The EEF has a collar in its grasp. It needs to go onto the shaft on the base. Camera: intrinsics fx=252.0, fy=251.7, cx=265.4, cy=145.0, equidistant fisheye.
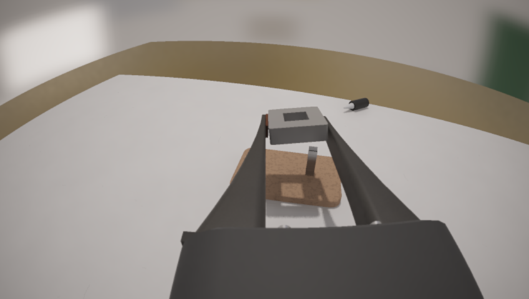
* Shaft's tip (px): (313, 148)
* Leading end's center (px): (296, 131)
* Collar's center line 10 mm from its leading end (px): (295, 119)
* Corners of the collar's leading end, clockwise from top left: (269, 123), (317, 120), (328, 141), (270, 145)
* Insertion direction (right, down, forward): [-0.02, 0.84, 0.53]
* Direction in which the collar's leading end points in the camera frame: [0.09, 0.89, 0.44]
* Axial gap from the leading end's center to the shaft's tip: 24.0 mm
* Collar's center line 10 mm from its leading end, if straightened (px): (297, 119)
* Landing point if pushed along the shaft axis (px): (293, 157)

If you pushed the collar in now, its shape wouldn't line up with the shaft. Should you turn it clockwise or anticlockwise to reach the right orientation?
Turn it clockwise.

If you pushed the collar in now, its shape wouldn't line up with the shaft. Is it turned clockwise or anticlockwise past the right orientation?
It's turned anticlockwise past it.

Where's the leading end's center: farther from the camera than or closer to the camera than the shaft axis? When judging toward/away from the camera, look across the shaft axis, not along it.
Closer

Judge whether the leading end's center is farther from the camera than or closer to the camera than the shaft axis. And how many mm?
Closer, 17.8 mm

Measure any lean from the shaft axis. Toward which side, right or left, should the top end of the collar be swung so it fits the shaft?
right

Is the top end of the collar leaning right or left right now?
Left

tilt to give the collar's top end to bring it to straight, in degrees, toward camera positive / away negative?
+5°

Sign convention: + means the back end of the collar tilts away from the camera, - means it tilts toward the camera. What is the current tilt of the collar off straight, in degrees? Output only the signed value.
+5

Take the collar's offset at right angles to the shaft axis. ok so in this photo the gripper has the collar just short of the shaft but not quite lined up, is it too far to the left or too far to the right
too far to the left

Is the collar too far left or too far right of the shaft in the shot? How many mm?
Left, 15.3 mm
